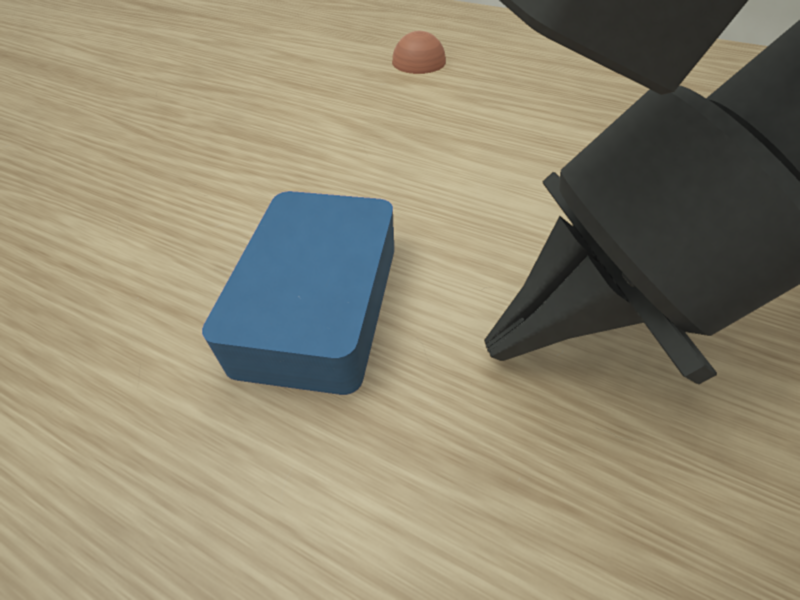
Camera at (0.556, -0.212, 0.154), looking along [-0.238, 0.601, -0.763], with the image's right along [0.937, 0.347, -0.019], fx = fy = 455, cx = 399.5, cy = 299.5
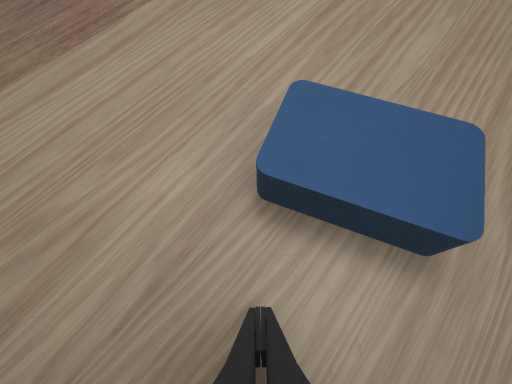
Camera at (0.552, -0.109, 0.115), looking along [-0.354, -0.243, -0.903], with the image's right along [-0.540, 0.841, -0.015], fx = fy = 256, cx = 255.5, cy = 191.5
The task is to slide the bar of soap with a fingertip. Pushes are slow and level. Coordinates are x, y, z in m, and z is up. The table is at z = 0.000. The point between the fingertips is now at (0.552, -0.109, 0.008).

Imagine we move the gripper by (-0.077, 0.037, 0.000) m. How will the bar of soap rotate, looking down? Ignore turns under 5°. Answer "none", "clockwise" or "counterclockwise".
counterclockwise

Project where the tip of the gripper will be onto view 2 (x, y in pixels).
(422, 204)

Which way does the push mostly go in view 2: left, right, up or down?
right

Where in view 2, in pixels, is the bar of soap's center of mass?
(361, 163)

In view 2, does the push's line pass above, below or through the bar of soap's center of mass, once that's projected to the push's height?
Below it

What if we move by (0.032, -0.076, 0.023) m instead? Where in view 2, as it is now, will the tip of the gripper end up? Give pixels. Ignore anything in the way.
(10, 266)

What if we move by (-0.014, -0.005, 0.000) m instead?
(268, 274)

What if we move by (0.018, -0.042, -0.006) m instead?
(152, 293)

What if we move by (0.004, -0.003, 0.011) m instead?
(247, 319)
